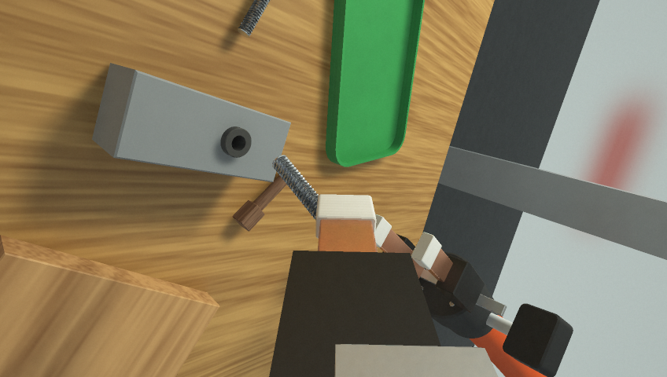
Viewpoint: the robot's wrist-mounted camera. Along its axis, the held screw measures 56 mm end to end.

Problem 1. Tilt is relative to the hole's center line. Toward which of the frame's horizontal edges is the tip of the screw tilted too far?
Toward the top edge

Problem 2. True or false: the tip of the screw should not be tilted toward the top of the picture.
True

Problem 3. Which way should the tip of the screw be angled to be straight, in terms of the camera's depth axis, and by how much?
Away from the camera, 16°

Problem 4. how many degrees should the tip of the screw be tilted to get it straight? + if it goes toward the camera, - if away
-16°

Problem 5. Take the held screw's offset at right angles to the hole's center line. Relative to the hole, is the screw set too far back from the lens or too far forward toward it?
Too far forward toward the lens, 4.7 mm.
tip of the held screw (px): (279, 160)
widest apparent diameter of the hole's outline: 16 px
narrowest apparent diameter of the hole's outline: 14 px
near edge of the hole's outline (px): (232, 140)
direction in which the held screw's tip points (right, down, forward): [-0.61, -0.70, 0.37]
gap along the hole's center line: 41.2 mm
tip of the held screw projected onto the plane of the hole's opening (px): (231, 140)
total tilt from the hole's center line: 29 degrees
